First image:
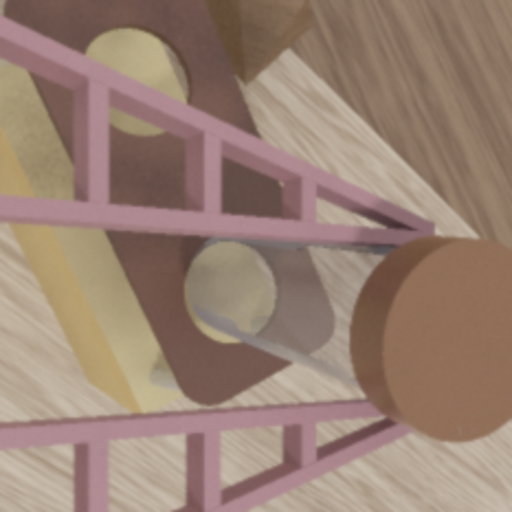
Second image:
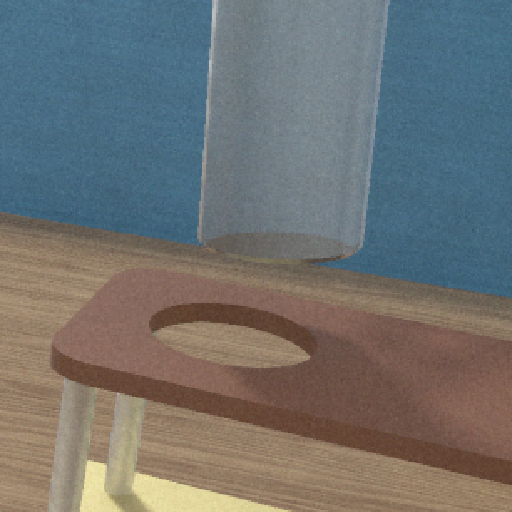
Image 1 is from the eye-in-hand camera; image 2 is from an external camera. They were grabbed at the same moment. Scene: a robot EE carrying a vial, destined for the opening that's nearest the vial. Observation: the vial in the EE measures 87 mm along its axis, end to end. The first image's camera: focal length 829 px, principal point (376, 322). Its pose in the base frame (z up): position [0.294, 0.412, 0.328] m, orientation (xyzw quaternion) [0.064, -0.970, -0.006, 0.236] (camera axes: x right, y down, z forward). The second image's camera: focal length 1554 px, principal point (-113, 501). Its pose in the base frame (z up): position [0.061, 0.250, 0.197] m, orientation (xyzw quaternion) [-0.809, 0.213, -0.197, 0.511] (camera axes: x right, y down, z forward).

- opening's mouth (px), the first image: (234, 292)
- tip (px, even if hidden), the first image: (236, 282)
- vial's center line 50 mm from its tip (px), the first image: (341, 308)
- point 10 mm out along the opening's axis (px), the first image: (251, 290)
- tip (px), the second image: (279, 247)
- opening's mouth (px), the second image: (232, 333)
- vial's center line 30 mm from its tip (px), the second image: (297, 35)
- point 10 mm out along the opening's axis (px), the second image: (244, 270)
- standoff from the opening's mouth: 13.3 mm
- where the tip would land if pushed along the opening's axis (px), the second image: (262, 330)
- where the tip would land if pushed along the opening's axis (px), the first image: (214, 284)
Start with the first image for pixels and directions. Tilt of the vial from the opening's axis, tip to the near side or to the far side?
far side
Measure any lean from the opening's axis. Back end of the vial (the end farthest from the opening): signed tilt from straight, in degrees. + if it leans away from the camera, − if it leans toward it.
-2°
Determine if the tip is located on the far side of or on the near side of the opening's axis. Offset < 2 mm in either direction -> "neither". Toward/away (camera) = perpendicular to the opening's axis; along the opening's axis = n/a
near side
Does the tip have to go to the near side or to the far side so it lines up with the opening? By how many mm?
far side, 4.8 mm
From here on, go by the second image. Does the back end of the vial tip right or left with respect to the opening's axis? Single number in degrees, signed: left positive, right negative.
6
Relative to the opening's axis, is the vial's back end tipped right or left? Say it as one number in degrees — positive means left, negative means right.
6
